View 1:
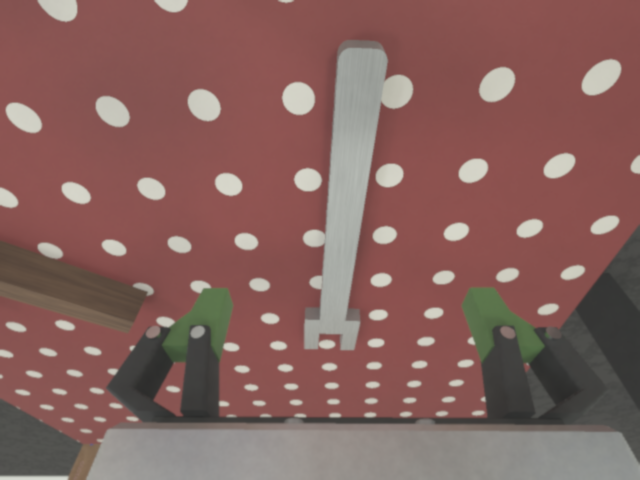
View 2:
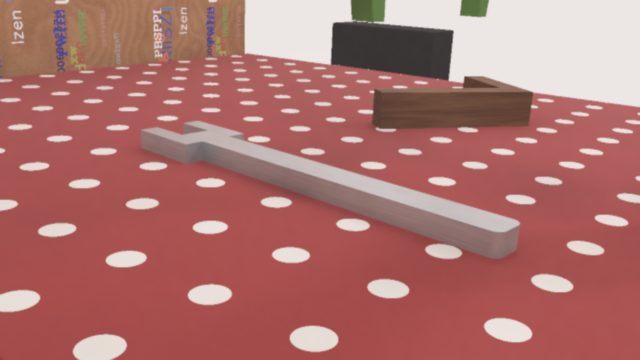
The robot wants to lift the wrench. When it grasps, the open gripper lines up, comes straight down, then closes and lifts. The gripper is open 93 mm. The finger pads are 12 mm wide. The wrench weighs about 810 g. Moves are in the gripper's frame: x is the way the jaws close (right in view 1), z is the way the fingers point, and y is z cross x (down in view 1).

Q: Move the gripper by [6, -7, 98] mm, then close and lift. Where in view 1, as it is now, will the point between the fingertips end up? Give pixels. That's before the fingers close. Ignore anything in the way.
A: [350, 155]

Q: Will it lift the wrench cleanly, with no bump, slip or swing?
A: No

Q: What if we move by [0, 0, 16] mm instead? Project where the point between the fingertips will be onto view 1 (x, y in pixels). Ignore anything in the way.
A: [345, 267]

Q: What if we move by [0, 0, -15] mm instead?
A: [349, 329]

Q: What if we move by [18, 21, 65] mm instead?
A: [370, 227]

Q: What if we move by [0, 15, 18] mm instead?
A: [344, 286]
